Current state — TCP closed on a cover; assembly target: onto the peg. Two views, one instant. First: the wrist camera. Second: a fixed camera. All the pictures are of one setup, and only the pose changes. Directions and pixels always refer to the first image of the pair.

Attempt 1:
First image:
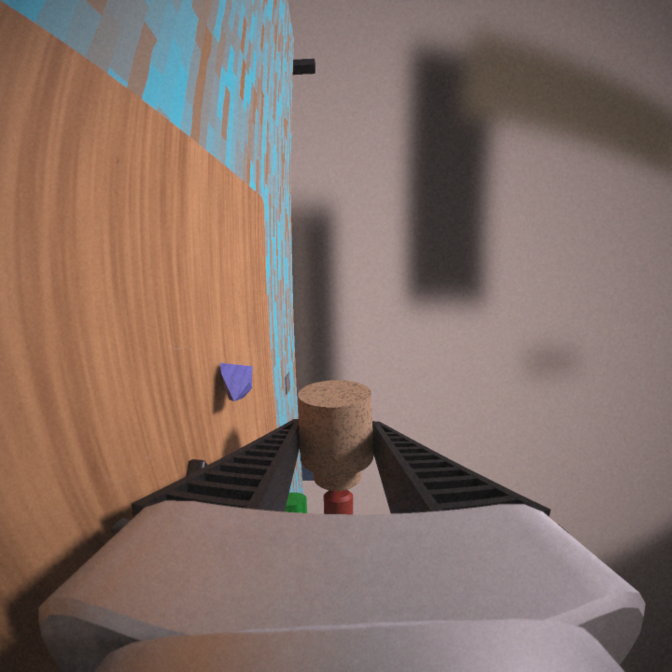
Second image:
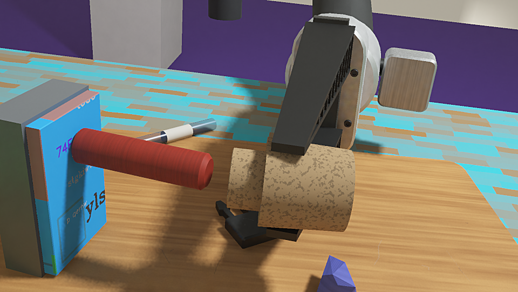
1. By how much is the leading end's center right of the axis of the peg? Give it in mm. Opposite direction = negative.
-0.2
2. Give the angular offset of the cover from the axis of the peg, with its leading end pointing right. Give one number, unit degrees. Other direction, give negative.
0.5
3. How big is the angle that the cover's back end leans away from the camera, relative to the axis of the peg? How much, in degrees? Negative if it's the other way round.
-11.9
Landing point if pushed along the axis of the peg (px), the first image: x=337, y=492
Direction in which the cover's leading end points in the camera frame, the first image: [0.03, 0.98, 0.21]

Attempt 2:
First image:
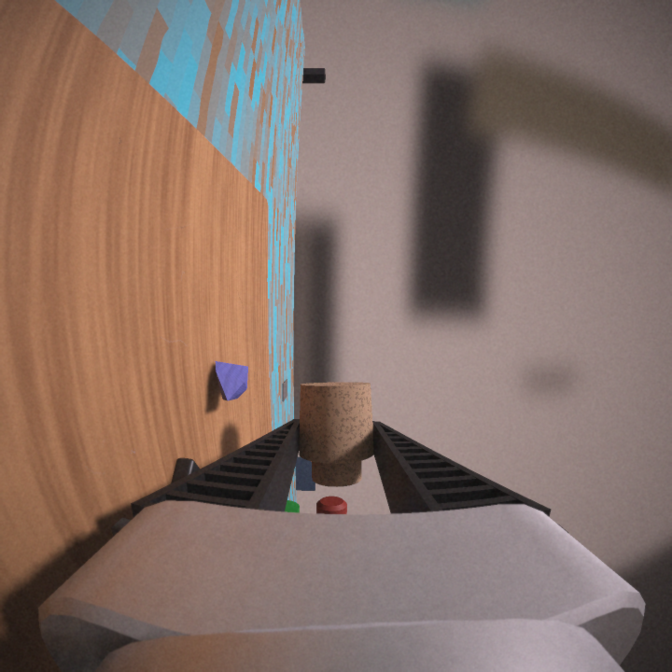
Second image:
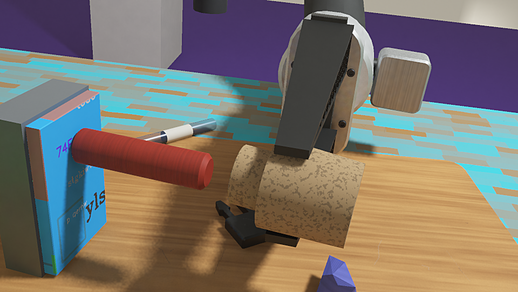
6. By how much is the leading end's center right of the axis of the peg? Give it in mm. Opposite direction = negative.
2.5
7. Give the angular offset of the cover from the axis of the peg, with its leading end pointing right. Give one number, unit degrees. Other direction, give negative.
1.7
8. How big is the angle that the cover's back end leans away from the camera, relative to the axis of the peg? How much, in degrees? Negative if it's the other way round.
3.4
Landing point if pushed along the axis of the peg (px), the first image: x=336, y=500
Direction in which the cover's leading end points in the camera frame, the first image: [0.02, 1.00, -0.09]

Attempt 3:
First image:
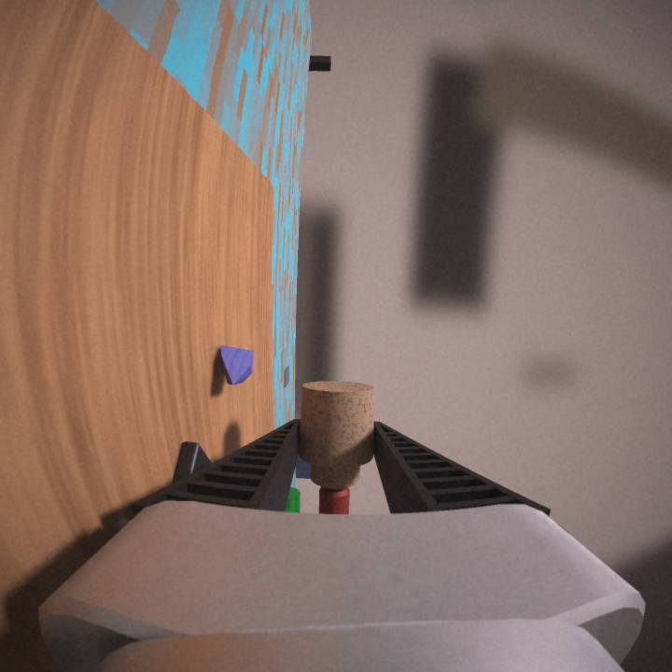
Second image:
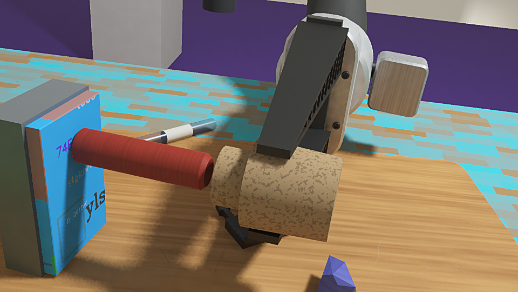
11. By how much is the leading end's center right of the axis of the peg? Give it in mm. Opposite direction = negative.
0.0
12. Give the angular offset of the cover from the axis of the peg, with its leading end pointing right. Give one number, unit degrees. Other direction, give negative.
0.0
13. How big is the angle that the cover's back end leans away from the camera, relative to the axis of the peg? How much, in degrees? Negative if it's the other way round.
0.0
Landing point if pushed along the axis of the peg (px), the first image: x=334, y=487
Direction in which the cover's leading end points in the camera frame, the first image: [-0.03, 1.00, 0.00]
